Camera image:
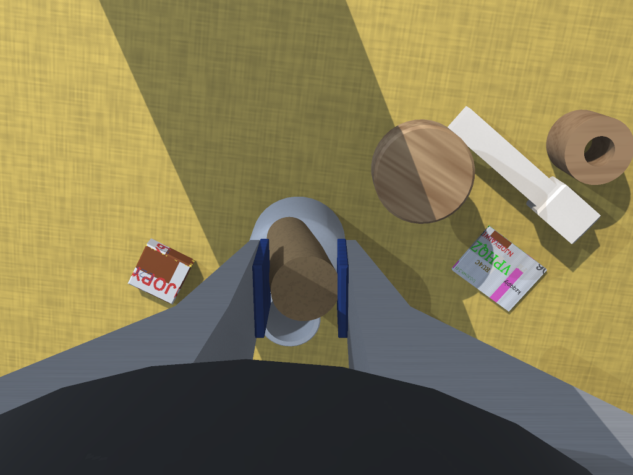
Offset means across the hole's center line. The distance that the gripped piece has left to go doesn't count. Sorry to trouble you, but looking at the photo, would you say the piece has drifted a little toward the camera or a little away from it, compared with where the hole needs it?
toward

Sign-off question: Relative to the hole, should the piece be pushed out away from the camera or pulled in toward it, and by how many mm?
Out away from the camera, 28.3 mm

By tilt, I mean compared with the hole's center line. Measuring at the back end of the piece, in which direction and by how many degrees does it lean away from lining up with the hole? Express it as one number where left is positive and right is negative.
-9.1°

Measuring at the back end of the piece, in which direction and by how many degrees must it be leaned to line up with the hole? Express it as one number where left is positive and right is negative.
+9.1°
